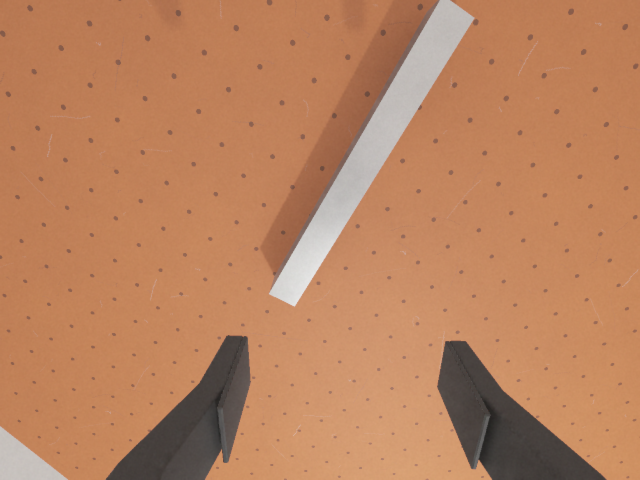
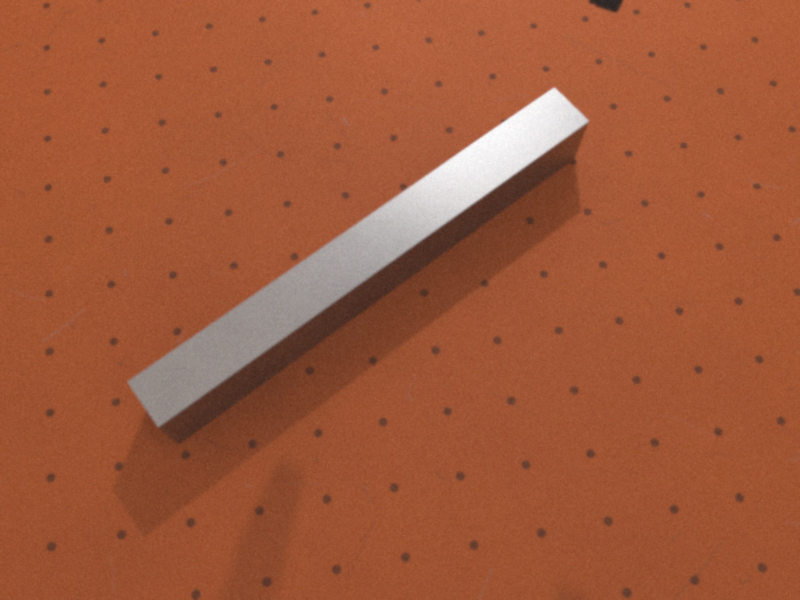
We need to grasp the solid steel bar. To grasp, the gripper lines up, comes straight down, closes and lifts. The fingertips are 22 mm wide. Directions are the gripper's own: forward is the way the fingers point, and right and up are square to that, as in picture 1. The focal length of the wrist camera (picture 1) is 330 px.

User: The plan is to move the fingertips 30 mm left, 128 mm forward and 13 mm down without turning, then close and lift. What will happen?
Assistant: It swings in the fingers, since they grip too far from its center of mass.
